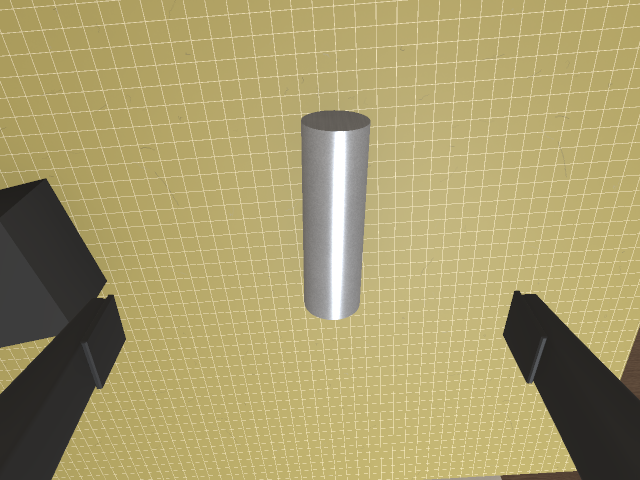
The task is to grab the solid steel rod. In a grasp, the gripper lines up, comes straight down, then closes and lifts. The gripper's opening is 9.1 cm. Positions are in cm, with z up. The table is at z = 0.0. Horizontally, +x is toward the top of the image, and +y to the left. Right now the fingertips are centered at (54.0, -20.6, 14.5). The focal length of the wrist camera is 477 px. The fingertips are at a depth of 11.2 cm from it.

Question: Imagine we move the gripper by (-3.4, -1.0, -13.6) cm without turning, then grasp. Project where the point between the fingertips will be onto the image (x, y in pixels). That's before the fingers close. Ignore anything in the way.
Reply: (332, 193)

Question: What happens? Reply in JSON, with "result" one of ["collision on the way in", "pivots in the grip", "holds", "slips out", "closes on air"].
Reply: {"result": "holds"}

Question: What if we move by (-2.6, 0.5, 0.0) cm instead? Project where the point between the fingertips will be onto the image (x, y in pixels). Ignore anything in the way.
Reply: (295, 390)

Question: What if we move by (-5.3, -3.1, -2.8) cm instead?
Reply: (406, 380)

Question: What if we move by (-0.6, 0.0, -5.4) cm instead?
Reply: (314, 223)

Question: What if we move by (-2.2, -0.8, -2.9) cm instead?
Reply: (341, 307)
